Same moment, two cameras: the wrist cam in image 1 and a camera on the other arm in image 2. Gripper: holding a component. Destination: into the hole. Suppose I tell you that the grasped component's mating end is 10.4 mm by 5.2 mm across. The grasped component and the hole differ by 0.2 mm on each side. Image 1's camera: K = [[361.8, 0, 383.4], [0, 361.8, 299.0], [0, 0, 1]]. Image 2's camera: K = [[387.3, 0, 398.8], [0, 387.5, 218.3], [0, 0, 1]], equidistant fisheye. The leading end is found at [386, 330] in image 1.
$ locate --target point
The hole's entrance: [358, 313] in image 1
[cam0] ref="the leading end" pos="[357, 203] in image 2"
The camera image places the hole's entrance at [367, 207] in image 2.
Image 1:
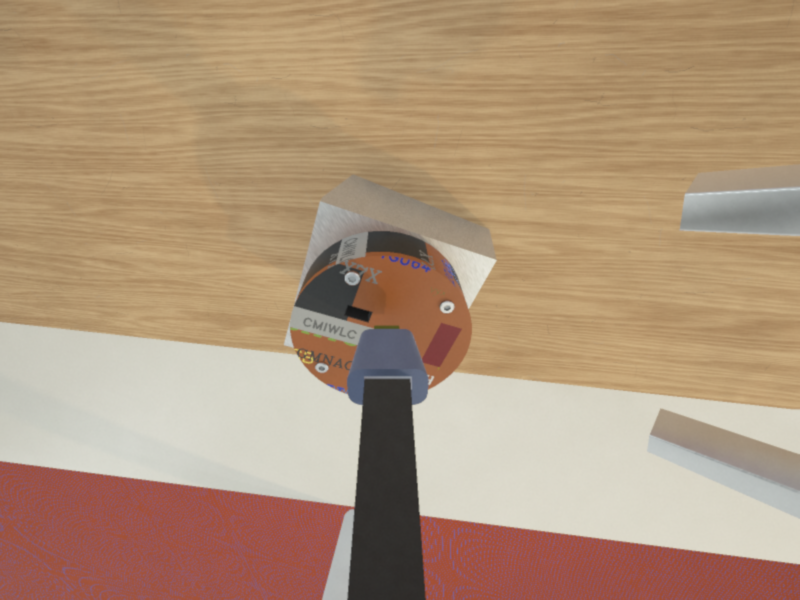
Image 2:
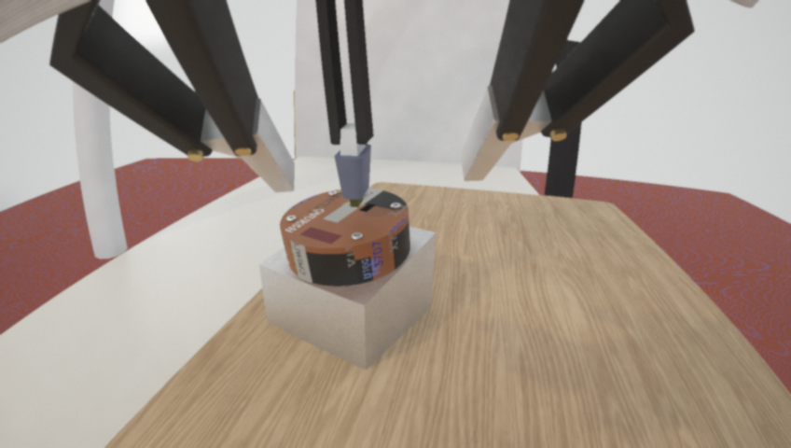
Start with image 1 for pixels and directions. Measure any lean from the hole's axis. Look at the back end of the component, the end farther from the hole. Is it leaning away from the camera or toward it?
Toward it
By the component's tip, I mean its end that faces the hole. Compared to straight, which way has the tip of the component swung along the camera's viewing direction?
Away from the camera
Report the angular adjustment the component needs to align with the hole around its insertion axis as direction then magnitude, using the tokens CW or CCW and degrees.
CW 19
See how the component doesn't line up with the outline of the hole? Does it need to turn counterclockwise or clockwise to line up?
clockwise
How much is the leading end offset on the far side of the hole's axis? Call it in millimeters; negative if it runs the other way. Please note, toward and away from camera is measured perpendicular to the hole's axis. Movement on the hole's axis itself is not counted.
+1
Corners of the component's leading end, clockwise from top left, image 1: [374, 325], [398, 325], [398, 335], [374, 335]
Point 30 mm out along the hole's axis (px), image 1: [352, 360]
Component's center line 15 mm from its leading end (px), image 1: [387, 352]
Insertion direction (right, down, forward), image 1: [0.01, -0.54, 0.84]
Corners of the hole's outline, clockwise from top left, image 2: [359, 210], [368, 203], [375, 204], [366, 211]
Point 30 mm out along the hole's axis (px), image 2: [362, 163]
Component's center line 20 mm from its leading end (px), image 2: [354, 172]
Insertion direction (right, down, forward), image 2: [0.06, 0.88, 0.46]
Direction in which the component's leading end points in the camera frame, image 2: [0.02, 0.87, 0.49]
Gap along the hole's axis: 9 mm
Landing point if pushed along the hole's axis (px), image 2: [358, 216]
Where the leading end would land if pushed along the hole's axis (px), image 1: [386, 318]
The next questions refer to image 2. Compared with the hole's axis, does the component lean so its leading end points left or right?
Left
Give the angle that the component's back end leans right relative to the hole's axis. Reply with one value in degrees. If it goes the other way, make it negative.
+2
